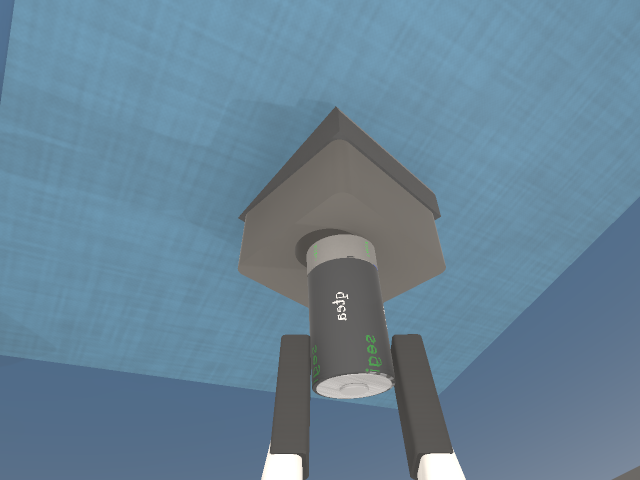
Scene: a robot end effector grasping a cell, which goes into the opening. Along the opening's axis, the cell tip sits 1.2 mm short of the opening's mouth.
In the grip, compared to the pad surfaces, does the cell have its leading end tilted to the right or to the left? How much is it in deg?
left, 3 degrees

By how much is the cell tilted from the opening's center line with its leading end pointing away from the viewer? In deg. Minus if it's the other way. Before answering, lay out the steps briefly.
Leading end at (340, 254)
50 mm back along its center line: (353, 387)
If it were straight, that would be at (346, 382)
The difference has a component of 5.2 px away from the viewer
At about 1.3 px/mm, that's 5.2 / 1.3 = 4.0 mm
Its back end leans asin(4.0 / 50) = 5° that way, so its leading end points toward the viewer
Final answer: -5

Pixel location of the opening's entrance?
(329, 251)

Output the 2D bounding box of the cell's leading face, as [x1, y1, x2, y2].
[306, 233, 374, 272]

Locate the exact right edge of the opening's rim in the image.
(363, 250)

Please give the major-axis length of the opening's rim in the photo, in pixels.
69 px

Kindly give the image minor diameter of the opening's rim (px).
43 px

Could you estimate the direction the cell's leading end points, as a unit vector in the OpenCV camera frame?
[-0.05, -0.80, 0.59]

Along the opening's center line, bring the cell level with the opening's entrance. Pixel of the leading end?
(340, 251)

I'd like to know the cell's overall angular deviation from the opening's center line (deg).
5 degrees
